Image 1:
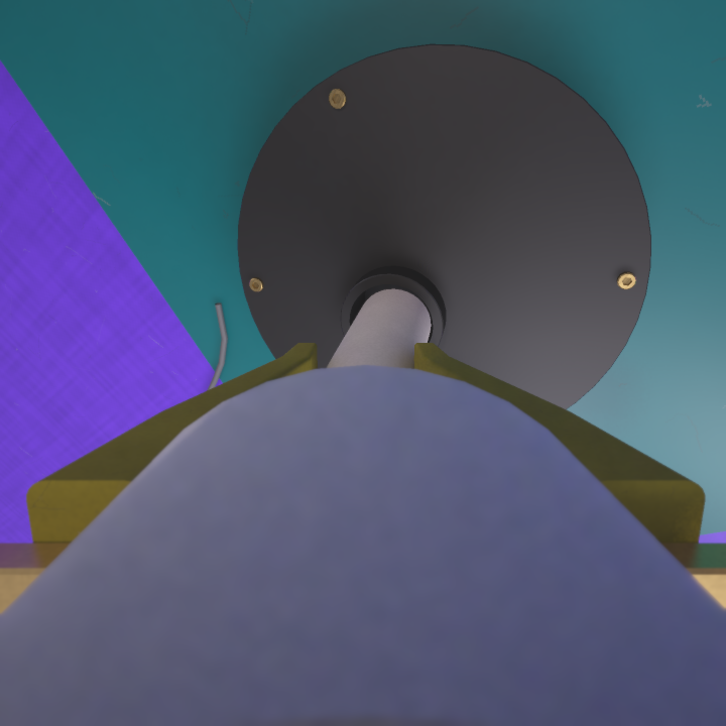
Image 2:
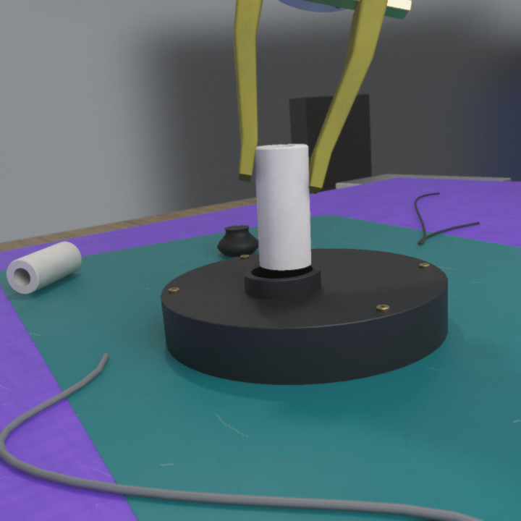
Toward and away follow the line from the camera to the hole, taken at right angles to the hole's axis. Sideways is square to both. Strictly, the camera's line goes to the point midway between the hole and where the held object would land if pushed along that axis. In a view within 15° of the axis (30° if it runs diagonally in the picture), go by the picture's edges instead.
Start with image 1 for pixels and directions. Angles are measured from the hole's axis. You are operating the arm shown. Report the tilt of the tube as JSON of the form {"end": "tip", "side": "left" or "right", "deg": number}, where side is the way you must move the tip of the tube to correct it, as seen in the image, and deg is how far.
{"end": "tip", "side": "right", "deg": 2}
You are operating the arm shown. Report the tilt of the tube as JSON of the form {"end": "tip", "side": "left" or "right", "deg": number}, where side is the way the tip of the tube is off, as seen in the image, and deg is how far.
{"end": "tip", "side": "left", "deg": 2}
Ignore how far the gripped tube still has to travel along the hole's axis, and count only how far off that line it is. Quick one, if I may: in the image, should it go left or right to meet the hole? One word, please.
left
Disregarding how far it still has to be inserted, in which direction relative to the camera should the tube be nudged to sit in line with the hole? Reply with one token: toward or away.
away
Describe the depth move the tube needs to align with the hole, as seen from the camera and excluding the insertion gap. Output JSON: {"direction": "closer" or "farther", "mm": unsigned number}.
{"direction": "farther", "mm": 3}
